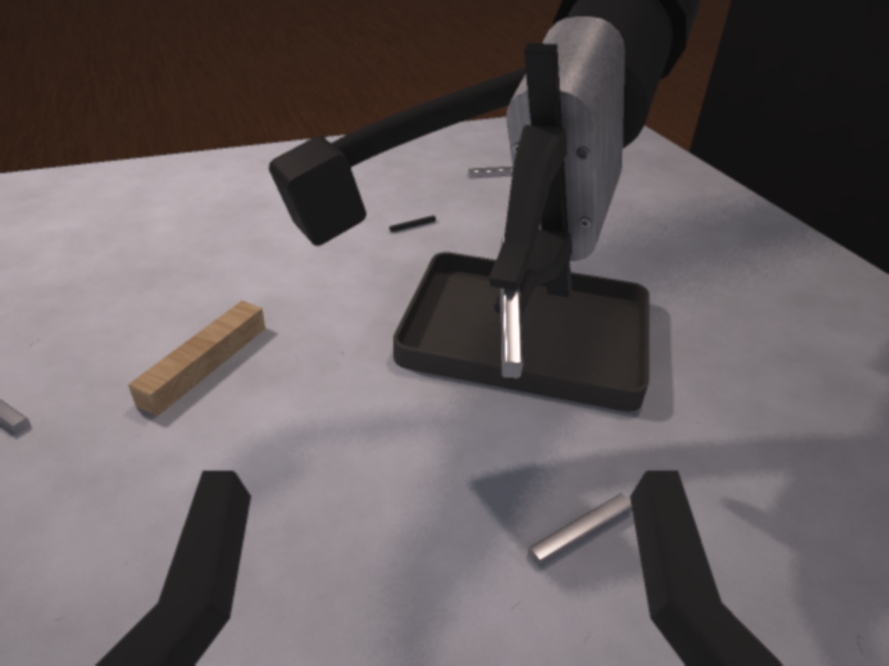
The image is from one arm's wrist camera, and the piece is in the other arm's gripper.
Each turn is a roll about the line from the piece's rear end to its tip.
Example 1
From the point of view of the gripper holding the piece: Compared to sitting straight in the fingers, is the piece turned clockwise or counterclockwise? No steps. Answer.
Counterclockwise
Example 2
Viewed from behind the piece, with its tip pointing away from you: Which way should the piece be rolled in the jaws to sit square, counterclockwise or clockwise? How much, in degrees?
Clockwise, 13 degrees
